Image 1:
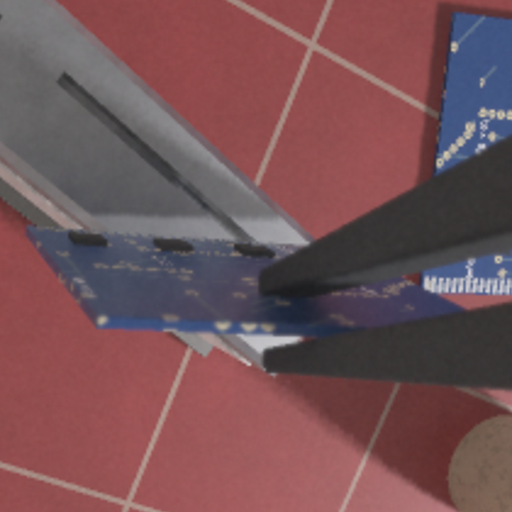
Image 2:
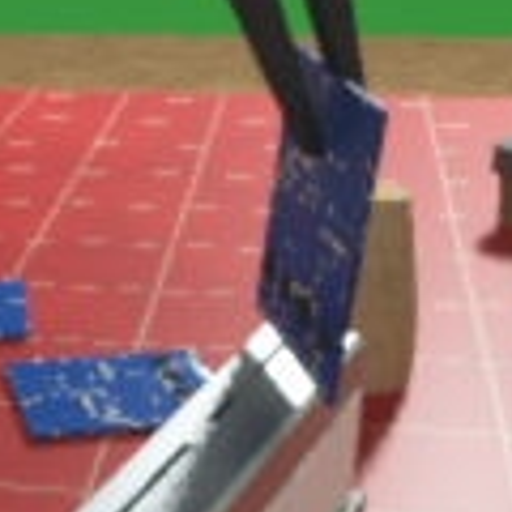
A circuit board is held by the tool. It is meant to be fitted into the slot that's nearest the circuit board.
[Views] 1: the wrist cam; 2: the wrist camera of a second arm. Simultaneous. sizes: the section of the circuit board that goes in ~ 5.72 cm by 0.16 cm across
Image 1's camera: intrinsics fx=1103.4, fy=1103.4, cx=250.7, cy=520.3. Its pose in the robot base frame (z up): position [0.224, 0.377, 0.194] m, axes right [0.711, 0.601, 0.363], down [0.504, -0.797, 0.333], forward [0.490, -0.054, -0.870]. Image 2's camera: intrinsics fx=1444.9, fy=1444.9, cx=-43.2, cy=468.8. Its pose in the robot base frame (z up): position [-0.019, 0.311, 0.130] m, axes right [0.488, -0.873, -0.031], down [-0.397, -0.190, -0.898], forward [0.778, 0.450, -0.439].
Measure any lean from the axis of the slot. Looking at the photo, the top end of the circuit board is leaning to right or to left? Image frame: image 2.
right

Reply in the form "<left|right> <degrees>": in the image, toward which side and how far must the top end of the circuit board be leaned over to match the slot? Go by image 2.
left 5

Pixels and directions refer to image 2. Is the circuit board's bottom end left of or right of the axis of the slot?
right

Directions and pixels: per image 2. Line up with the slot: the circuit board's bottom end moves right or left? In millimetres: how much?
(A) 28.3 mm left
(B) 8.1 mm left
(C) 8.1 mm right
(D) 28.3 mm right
B

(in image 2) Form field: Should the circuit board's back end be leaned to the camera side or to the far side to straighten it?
The back end should be leaned 2° to the far side.

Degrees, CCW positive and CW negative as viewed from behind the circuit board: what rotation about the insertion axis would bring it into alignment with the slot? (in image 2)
-34°

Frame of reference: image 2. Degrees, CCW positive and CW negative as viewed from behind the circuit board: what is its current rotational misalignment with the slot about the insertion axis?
34°
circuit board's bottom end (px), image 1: [190, 241]
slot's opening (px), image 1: [190, 191]
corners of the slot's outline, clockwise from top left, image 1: [65, 71], [305, 284], [298, 294], [56, 83]
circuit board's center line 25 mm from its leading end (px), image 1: [232, 270]
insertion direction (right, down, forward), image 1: [-0.36, -0.33, 0.87]
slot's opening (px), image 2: [253, 374]
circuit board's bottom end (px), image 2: [291, 353]
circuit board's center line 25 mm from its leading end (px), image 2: [308, 250]
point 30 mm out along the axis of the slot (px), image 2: [261, 249]
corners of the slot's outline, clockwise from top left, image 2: [287, 333], [296, 335], [215, 421], [204, 419]
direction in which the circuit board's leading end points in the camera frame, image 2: [-0.04, 0.88, 0.48]
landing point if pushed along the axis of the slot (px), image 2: [289, 374]
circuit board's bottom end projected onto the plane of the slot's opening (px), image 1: [181, 238]

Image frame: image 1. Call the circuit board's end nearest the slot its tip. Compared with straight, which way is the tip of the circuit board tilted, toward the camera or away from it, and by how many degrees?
Away from the camera, 2°

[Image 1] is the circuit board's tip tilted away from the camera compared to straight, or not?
yes
